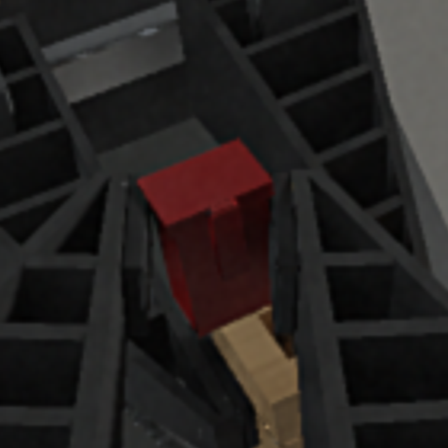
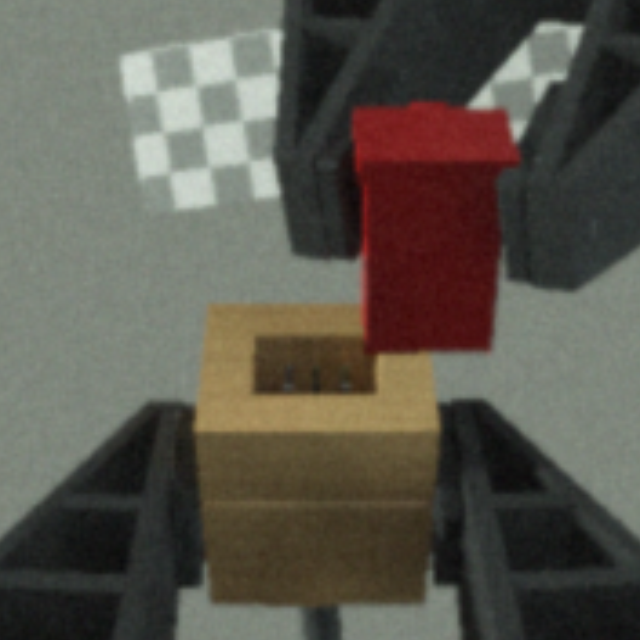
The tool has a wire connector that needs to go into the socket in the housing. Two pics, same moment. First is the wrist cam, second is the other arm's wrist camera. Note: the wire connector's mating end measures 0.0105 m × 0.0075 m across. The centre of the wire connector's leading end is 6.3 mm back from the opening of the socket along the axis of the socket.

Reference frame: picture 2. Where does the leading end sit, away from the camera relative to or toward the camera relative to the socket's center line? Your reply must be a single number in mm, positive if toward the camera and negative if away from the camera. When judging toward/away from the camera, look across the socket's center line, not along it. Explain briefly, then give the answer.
Picture 2: leading end at (425, 327), socket at (316, 364)
Picture 1: leading end at (227, 299), socket at (314, 317)
Let g be the gap along the axis, d the offset away from picture 2's camera, and s the offset to the right in picture 2
s ≈ 9.3 mm
In picture 2 it looks 3.0 mm out along the axis: 0.76 g + 0.65 d - 0.03 s = 3.0
In picture 1 it looks 3.3 mm out along the axis: 0.65 g - 0.71 d - 0.26 s = 3.3
Solving: g = 6.3 mm, d = -2.3 mm
So: 2.3
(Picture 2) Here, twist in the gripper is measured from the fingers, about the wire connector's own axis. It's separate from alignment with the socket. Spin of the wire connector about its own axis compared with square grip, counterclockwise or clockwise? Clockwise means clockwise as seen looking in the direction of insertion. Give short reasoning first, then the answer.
Across its leading end, its midline runs from (362, 327) to (486, 326)
Square in the fingers, that would run from (367, 311) to (484, 342)
So it's rolled about 24° counterclockwise
So: counterclockwise
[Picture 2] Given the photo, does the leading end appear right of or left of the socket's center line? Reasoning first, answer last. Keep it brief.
Leading end at (425, 327), socket at (316, 364)
Gap along the axis ≈ 6.3 mm
Pushed straight in, it lands at (421, 383)
Its miss has a component of 105.6 px right
Scale that way ≈ 11.4 px/mm
Offset = 105.6 / 11.4 = 9.3 mm
So: right
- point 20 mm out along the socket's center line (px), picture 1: (298, 198)
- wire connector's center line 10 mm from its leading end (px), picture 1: (215, 239)
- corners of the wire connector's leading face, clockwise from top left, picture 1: (173, 297), (254, 261), (283, 301), (199, 339)
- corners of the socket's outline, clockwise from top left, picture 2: (254, 334), (378, 334), (382, 394), (251, 395)
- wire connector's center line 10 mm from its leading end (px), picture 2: (430, 229)
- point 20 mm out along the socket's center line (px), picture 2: (315, 172)
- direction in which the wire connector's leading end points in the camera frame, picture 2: [0.00, 0.88, 0.47]
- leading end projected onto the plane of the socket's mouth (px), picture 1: (235, 334)
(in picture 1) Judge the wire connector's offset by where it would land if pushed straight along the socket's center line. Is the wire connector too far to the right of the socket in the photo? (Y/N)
N
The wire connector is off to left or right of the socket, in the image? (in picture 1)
Left
